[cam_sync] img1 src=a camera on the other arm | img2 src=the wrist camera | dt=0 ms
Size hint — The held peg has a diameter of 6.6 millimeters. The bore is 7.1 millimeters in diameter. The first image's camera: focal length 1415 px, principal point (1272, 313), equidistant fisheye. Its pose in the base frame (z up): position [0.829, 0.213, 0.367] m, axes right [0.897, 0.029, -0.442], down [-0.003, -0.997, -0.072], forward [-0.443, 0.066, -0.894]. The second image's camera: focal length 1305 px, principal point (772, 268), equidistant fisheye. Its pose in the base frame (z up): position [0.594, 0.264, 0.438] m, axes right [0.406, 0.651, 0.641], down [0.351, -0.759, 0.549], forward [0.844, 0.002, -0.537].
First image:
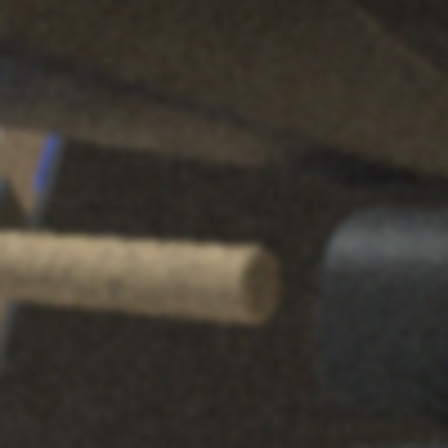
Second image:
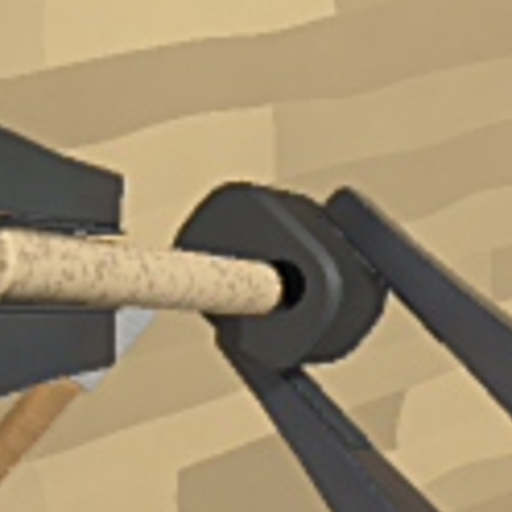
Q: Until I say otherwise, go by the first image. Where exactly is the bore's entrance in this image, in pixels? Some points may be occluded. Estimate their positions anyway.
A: (360, 294)

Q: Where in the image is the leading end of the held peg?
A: (264, 286)

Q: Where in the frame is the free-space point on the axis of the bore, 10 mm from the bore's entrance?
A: (276, 291)

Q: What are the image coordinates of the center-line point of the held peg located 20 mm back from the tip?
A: (116, 274)

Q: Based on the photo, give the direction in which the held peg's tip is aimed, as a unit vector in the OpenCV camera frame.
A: [1.00, 0.06, 0.06]

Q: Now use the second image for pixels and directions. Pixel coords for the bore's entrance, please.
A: (281, 285)

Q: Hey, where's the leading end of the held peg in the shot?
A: (258, 288)

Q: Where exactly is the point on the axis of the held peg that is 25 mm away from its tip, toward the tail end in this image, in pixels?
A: (171, 279)

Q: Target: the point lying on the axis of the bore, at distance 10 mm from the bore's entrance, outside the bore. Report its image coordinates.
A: (251, 284)

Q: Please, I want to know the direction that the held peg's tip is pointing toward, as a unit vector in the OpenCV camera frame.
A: [0.01, 0.05, 1.00]

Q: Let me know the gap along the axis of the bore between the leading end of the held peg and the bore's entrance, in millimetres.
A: 10.5

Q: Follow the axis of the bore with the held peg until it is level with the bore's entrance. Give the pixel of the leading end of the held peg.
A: (289, 289)

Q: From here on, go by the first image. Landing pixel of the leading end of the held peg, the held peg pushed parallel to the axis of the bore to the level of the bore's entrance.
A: (353, 289)

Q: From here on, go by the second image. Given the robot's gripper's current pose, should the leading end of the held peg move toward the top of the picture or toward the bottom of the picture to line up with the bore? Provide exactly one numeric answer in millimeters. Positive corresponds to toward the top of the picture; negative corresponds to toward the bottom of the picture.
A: 0.6

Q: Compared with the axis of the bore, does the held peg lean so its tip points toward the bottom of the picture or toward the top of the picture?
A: down

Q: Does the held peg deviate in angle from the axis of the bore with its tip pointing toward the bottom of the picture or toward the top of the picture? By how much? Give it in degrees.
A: 2 degrees down
